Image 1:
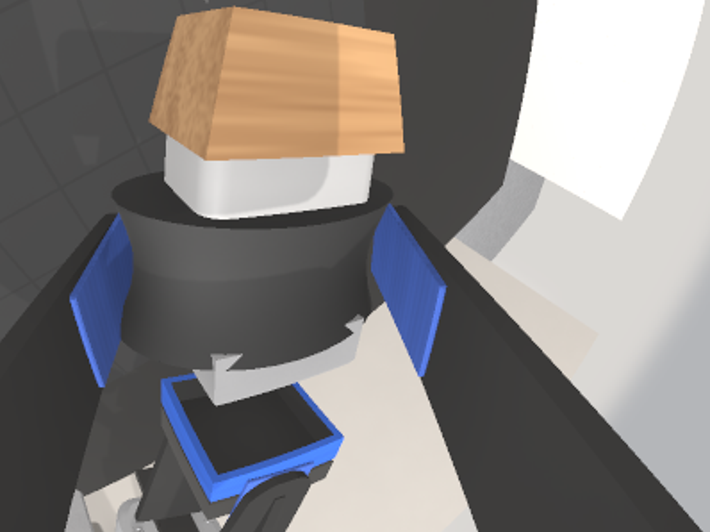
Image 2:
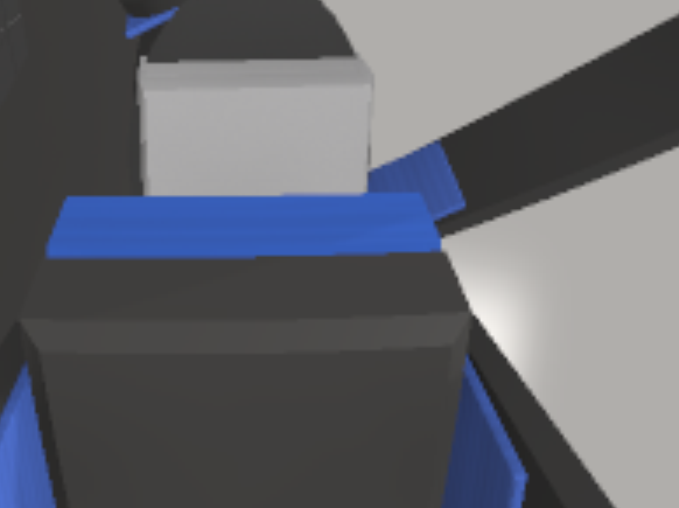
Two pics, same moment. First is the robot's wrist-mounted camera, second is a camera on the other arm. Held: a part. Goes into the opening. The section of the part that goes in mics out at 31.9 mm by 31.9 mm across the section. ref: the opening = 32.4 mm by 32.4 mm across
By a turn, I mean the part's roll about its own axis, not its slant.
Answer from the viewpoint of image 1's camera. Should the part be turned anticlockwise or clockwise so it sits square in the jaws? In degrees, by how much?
clockwise, 27.5 deg
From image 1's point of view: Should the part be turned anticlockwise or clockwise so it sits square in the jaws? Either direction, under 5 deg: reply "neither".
clockwise
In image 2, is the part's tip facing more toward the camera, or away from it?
toward
